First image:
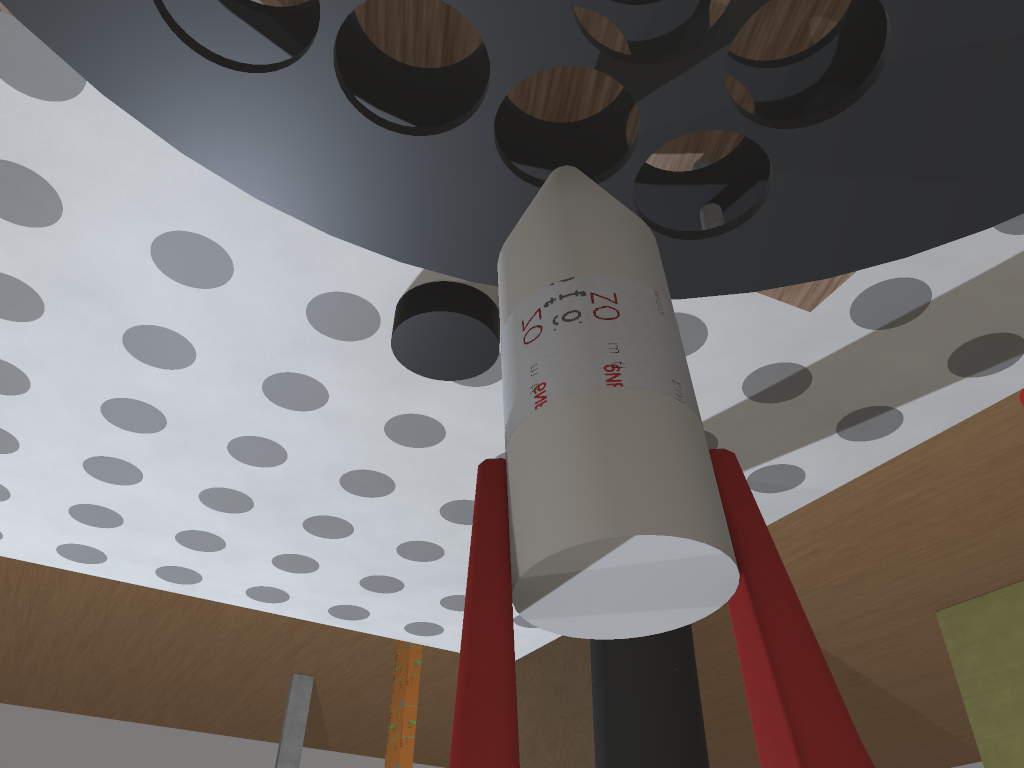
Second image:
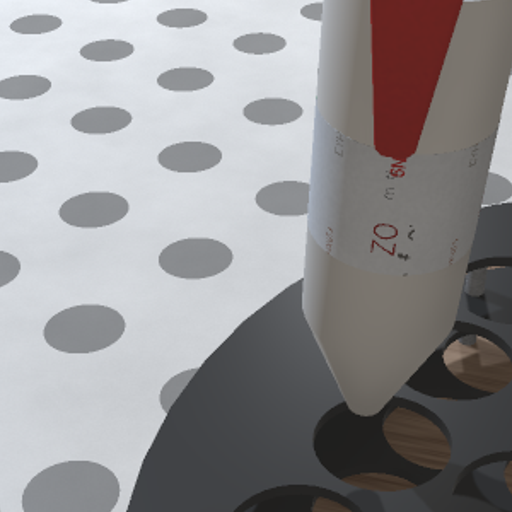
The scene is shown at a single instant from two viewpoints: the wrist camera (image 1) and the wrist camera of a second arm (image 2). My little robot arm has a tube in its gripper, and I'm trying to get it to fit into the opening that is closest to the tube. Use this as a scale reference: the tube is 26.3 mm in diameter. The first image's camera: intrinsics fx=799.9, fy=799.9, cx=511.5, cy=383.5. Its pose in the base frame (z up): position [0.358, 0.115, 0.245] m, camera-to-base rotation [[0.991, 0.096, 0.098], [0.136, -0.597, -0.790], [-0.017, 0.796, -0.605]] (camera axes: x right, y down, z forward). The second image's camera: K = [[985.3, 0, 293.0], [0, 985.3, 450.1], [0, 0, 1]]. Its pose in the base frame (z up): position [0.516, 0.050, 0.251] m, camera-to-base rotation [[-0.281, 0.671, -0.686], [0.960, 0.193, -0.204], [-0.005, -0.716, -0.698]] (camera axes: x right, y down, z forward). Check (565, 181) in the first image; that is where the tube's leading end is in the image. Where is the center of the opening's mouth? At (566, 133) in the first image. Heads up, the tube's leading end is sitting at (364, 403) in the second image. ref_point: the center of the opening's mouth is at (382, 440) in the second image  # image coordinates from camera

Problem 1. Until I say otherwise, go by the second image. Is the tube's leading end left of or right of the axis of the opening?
left
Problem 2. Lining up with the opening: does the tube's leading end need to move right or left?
right
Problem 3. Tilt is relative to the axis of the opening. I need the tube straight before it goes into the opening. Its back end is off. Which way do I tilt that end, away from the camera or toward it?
Away from the camera.
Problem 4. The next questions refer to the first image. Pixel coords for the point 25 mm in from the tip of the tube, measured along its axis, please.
(578, 272)
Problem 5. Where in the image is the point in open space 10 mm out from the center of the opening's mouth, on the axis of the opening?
(567, 167)
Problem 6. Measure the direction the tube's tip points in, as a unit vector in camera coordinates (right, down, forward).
[-0.04, -0.76, 0.65]
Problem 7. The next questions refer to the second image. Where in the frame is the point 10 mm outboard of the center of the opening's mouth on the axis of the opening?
(385, 402)
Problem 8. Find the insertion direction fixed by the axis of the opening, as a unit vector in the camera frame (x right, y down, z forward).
[0.00, 0.72, 0.70]
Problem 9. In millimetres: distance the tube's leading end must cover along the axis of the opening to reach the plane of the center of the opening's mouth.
9 mm
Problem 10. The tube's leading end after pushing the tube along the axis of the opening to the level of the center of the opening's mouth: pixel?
(362, 438)
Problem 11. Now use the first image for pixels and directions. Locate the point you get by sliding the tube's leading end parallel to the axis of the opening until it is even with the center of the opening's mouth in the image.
(564, 150)
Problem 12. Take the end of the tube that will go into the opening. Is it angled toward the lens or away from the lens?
Away from the lens
